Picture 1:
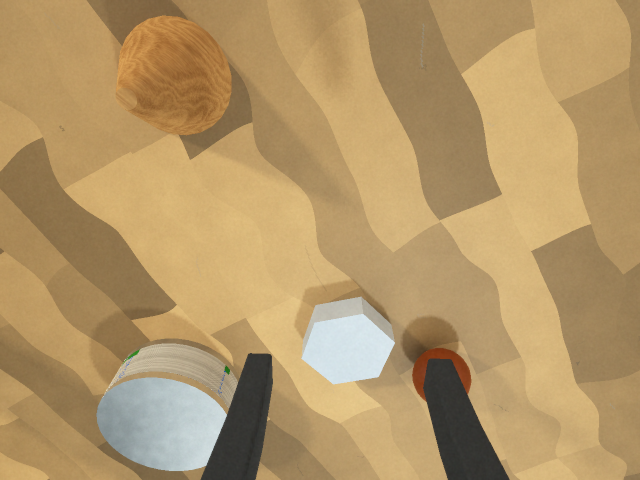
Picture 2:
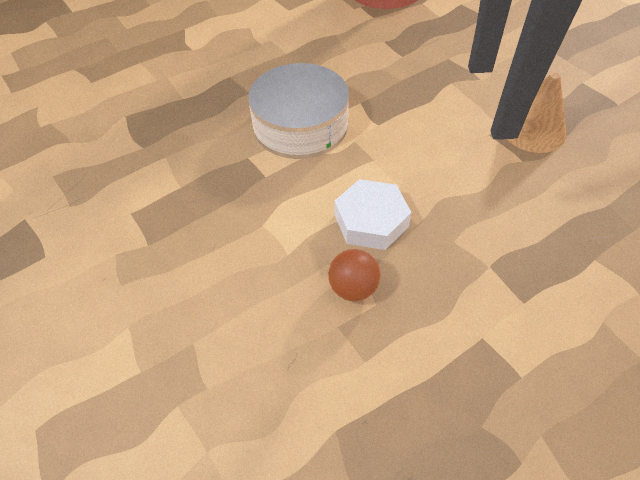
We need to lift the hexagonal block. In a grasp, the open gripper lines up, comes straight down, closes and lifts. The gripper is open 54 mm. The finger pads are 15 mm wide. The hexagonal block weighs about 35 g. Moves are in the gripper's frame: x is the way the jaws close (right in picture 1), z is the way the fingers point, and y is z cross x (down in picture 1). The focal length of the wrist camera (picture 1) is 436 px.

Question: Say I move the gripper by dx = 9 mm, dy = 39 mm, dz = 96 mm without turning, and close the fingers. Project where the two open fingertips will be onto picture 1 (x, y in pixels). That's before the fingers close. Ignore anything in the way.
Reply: (308, 302) and (400, 304)

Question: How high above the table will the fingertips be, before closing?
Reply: 12 mm

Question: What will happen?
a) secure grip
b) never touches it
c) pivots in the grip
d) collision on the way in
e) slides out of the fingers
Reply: e
